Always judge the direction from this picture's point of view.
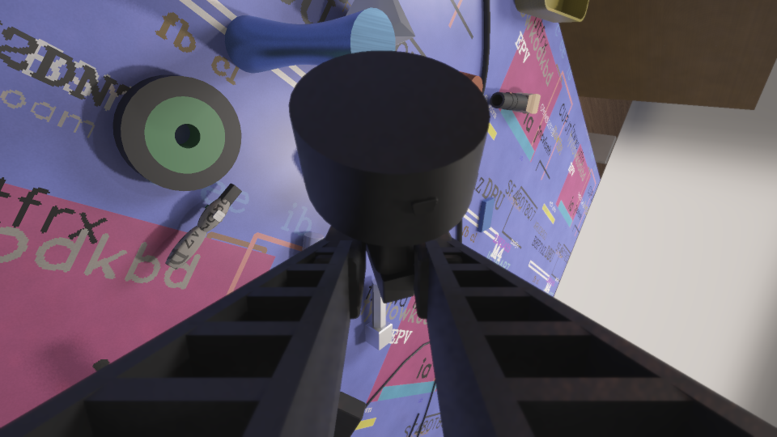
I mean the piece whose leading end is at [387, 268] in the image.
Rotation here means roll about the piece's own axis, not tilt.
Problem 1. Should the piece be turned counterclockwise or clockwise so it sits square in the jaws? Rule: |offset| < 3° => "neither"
Clockwise
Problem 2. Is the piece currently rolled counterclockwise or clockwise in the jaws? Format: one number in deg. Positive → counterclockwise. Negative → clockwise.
17
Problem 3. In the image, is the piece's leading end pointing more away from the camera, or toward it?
Away
